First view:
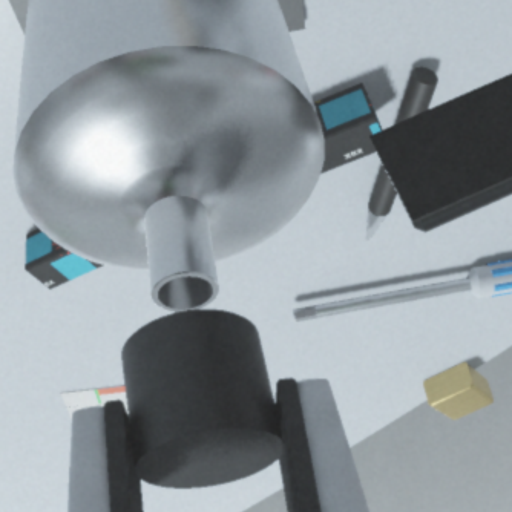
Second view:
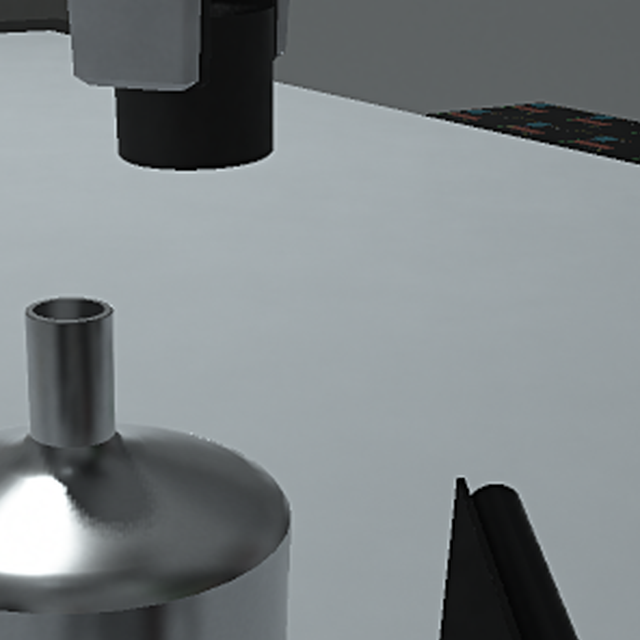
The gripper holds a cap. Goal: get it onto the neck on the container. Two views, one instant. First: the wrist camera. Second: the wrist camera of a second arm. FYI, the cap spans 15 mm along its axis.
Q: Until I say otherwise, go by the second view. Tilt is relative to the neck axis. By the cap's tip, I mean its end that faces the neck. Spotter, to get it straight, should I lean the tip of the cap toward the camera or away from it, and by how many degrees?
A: Toward the camera, 2°
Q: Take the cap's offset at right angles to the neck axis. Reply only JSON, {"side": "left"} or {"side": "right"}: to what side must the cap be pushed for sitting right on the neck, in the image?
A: {"side": "left"}
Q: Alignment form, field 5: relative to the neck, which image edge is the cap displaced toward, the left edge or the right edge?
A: Right edge
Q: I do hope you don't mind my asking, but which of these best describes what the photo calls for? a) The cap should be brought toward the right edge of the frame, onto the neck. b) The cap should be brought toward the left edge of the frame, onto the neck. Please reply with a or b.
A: b
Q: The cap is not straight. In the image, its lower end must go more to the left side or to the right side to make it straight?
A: left
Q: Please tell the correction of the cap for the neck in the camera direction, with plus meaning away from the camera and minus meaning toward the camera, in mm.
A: +7.0 mm
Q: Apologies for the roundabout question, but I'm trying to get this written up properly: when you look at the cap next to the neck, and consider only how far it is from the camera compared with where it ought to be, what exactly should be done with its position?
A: Move it farther from the camera
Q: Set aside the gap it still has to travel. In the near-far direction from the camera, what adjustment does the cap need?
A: Move it farther from the camera.
